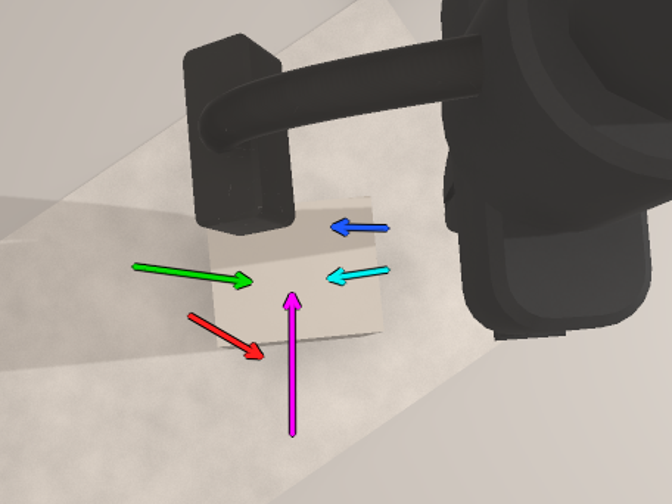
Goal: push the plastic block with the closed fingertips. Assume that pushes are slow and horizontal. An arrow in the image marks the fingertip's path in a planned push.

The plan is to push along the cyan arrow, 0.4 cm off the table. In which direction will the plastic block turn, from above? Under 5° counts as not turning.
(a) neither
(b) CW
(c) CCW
a
